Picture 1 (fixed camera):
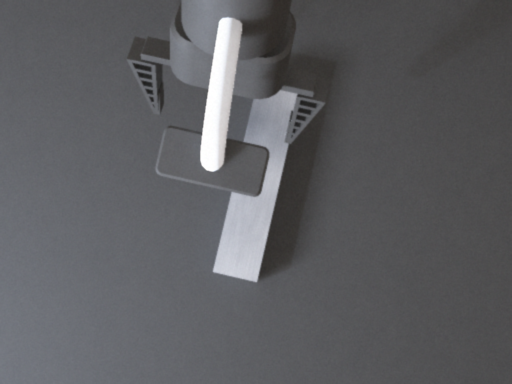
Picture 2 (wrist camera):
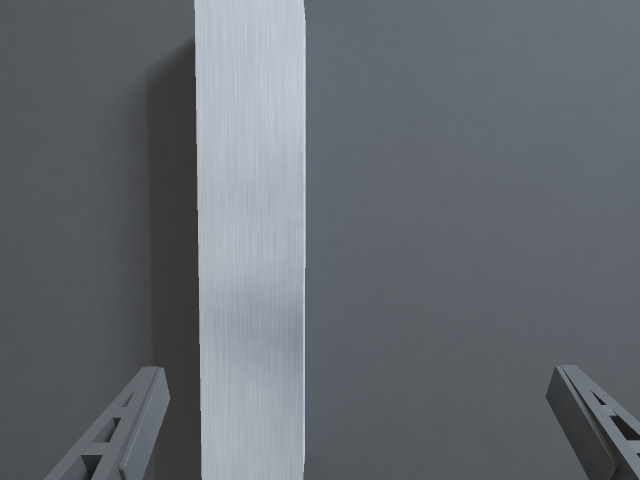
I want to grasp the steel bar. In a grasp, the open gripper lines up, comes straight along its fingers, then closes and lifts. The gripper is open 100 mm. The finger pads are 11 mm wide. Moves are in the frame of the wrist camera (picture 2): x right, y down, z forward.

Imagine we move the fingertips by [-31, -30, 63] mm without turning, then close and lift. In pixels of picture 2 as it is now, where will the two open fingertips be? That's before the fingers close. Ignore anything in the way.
[140, 259] and [395, 258]

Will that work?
Yes

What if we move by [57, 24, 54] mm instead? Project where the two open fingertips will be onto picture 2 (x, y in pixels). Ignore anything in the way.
[365, 405] and [632, 404]

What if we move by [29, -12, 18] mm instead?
[284, 323] and [617, 321]

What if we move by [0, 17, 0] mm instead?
[167, 445] and [549, 444]

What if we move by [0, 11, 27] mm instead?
[194, 391] and [509, 390]

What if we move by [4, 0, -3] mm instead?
[178, 384] and [569, 382]

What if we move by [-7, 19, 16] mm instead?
[161, 430] and [501, 429]
